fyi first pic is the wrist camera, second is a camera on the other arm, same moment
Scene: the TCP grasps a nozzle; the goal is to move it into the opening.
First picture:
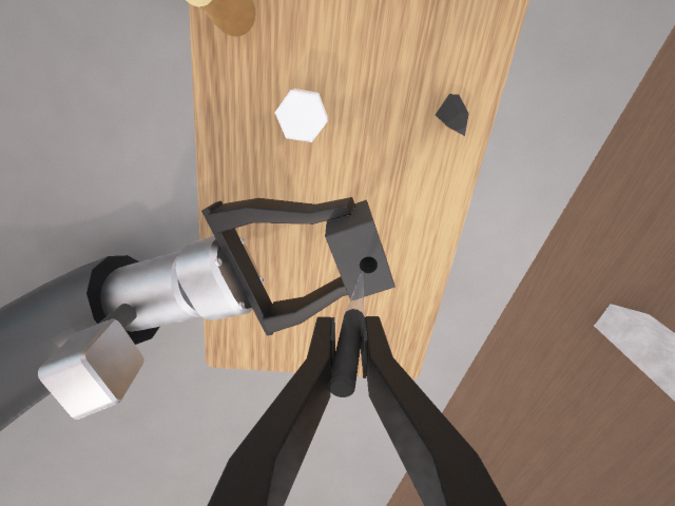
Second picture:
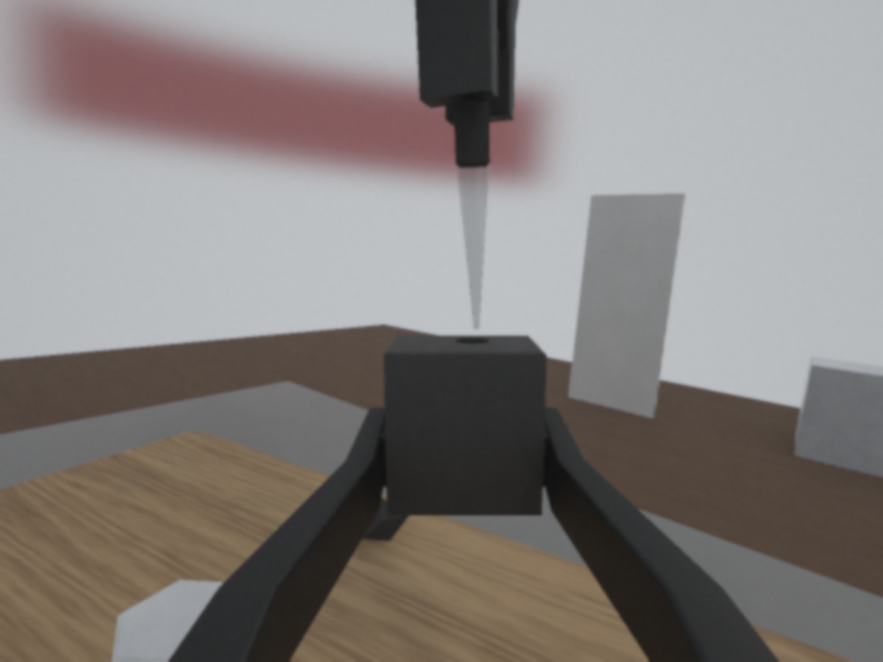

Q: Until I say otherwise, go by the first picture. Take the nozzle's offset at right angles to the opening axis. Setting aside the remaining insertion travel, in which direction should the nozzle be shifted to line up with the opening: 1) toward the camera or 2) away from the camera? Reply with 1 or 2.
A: 1
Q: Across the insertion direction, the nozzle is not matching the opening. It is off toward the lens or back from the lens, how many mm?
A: Back from the lens, 1.8 mm.
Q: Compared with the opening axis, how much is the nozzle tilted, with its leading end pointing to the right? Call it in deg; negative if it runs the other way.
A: 8
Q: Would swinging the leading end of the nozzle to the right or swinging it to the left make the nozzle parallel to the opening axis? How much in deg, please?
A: 8 degrees left
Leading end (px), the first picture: [362, 272]
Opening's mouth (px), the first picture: [368, 265]
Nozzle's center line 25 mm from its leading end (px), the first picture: [358, 295]
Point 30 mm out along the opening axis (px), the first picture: [373, 291]
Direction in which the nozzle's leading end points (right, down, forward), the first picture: [0.12, -0.38, 0.92]
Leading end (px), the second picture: [476, 328]
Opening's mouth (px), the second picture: [472, 340]
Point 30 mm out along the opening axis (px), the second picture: [472, 236]
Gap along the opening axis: 4.1 mm
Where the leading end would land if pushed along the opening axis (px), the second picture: [476, 343]
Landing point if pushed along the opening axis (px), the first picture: [362, 269]
